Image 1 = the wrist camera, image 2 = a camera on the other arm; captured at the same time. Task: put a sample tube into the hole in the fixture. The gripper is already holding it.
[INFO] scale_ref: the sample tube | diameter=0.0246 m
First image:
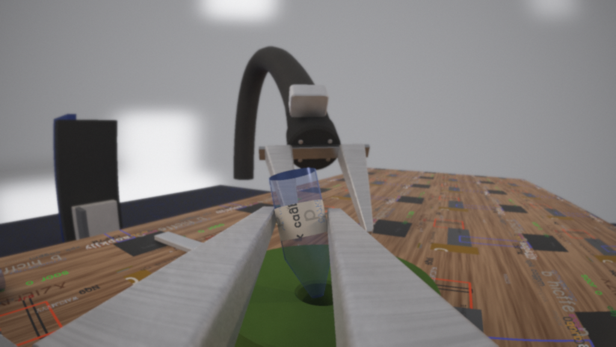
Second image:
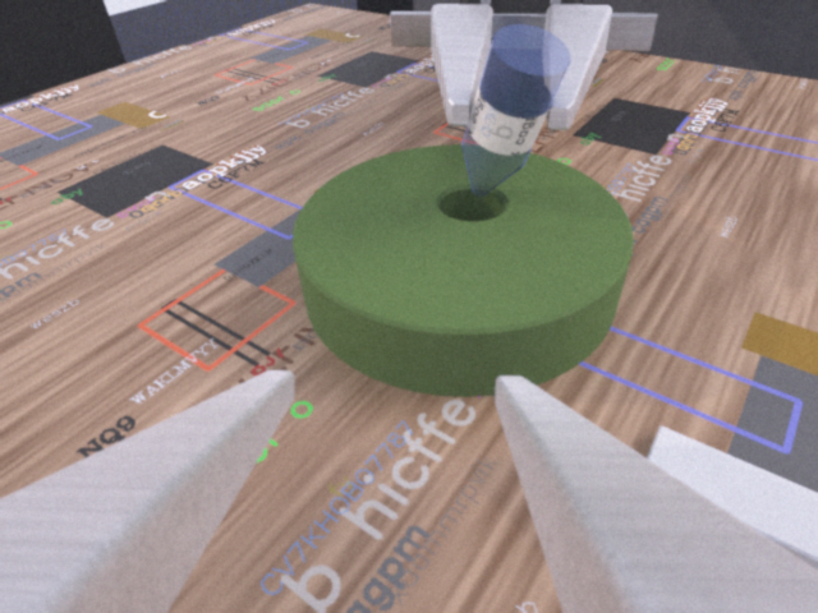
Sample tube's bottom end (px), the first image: [317, 296]
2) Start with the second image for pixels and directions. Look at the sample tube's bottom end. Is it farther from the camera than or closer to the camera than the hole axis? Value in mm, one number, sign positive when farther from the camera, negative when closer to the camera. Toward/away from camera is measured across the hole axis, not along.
6.6
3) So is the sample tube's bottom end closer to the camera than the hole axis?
No
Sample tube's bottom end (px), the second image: [479, 190]
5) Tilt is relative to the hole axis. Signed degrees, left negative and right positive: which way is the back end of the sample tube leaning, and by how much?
+12°
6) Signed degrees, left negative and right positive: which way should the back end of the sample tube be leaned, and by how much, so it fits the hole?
-12°
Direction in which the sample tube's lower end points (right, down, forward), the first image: [0.20, 0.96, -0.17]
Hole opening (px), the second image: [472, 201]
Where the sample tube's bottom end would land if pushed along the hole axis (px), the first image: [317, 298]
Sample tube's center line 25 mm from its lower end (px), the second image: [496, 144]
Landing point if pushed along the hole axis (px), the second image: [479, 193]
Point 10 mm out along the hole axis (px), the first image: [322, 275]
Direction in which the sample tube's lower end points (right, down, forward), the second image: [-0.14, 0.50, 0.85]
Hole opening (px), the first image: [321, 291]
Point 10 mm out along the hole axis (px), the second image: [473, 179]
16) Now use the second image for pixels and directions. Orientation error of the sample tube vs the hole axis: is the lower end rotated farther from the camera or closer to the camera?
Farther
